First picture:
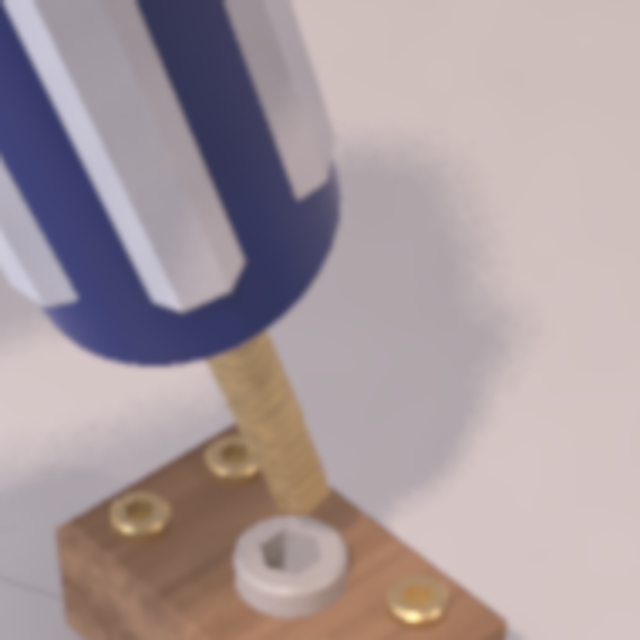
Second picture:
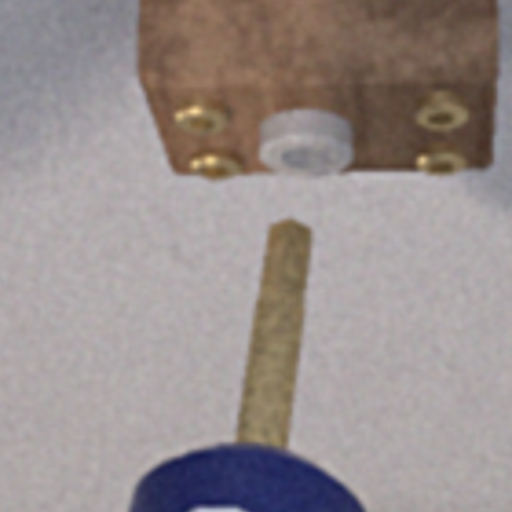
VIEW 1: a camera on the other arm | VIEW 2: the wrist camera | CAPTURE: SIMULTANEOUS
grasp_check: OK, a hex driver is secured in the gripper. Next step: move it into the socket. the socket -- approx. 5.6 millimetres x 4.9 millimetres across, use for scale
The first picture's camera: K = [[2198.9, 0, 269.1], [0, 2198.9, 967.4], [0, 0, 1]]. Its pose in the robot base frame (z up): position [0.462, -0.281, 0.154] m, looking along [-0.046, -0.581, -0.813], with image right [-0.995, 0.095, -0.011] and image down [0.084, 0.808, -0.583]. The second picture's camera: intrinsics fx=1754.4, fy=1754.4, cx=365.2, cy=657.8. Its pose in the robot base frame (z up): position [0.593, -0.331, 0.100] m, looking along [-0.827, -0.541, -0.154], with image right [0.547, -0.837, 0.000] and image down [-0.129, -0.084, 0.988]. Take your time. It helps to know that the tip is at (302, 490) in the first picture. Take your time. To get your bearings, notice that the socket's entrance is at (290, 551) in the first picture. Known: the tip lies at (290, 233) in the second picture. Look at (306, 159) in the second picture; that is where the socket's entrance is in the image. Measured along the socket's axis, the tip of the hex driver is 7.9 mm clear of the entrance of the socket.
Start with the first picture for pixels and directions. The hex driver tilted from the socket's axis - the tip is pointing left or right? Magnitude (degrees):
right, 13°

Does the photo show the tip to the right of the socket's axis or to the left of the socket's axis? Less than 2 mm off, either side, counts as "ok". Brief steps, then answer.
Tip at (302, 490), socket at (290, 551)
Gap along the axis ≈ 7.9 mm
Pushed straight in, it lands at (302, 561)
Its miss has a component of 11.7 px right
Scale that way ≈ 11.81 px/mm
Offset = 11.7 / 11.81 = 1.0 mm
Answer: ok

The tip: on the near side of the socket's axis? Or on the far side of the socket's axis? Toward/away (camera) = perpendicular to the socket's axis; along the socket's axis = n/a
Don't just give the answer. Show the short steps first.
The first picture: tip at (302, 490), socket at (290, 551)
The second picture: tip at (290, 233), socket at (306, 159)
Let g be the gap along the axis, d the offset away from the first picture's camera, and s the offset to the right in the first picture
s ≈ 1.0 mm
In the first picture it looks 4.9 mm out along the axis: 0.72 g + 0.69 d = 4.9
In the second picture it looks -1.5 mm across the axis (right is positive): 0.8 d - 0.6 s = -1.5
Solving: g = 7.9 mm, d = -1.1 mm
Answer: near side

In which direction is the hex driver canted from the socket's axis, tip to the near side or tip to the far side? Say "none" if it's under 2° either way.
far side
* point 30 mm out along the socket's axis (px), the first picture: (289, 252)
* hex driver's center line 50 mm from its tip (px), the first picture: (113, 76)
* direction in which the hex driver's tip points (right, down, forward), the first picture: [0.24, 0.30, 0.92]
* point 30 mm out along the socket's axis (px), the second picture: (304, 446)
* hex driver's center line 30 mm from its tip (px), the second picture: (257, 474)
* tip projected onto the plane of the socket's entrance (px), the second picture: (291, 159)
